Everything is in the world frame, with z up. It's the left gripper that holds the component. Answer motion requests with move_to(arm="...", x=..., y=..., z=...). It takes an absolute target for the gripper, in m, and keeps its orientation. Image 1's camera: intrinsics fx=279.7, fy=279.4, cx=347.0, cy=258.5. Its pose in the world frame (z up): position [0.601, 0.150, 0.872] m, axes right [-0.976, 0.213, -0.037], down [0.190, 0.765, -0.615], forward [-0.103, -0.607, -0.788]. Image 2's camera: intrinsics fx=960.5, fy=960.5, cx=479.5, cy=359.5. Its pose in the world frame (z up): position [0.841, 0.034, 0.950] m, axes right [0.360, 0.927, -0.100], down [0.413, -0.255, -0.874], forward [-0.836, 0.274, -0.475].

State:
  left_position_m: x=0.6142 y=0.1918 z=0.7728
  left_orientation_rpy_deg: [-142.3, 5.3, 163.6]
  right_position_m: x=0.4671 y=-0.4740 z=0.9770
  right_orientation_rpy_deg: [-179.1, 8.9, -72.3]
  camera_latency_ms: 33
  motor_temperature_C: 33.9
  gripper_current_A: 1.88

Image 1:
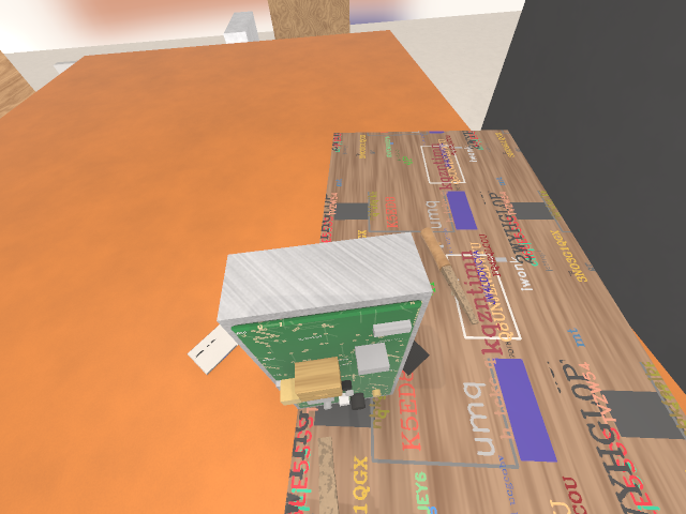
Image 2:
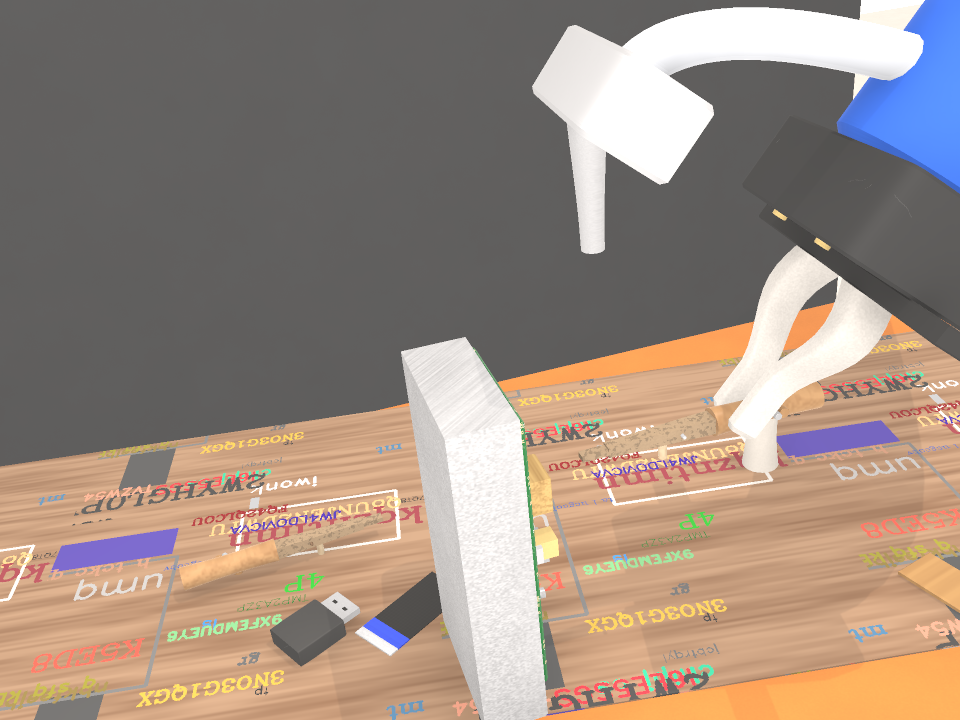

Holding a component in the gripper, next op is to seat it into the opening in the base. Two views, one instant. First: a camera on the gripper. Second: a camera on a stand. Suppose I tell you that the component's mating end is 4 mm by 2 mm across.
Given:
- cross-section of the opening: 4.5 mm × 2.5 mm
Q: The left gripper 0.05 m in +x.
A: move_to(arm="left", x=0.6642, y=0.1918, z=0.7728)
